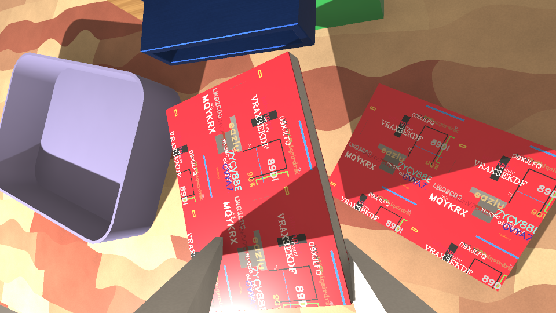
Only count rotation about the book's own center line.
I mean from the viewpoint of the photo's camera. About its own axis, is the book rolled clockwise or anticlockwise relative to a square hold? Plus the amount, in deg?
Anticlockwise, 30 degrees

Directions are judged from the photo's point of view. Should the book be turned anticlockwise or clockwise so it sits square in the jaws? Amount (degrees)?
Clockwise, 30 degrees

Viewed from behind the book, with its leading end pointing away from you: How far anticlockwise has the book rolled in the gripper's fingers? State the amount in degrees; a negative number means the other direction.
30

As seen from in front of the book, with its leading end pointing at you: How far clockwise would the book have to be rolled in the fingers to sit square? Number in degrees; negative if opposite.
-30
